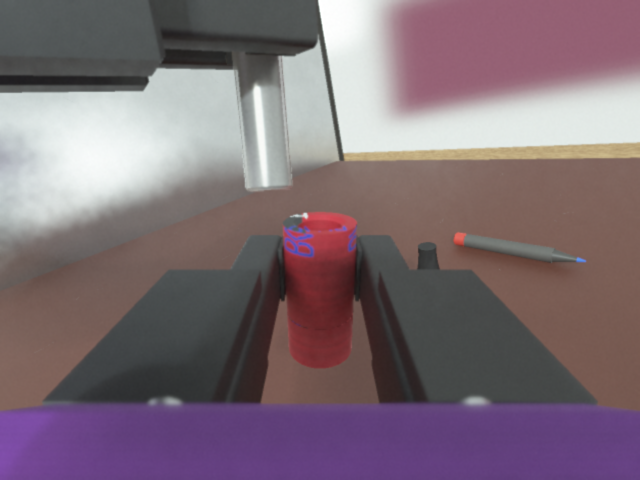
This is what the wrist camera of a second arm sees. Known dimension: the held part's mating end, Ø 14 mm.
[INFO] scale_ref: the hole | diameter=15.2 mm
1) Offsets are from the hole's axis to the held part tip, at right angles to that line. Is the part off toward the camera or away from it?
toward
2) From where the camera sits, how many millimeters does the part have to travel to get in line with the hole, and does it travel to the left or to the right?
16 mm, to the right
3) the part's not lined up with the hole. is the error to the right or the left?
to the left
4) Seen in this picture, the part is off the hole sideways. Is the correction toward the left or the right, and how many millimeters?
Toward the right, 16 mm
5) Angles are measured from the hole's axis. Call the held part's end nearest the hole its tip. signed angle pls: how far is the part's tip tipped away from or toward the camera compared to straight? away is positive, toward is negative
-13°
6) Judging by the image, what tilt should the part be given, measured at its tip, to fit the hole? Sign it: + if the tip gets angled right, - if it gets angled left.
-3°
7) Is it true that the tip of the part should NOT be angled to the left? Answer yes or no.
no
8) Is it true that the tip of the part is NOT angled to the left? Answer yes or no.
yes
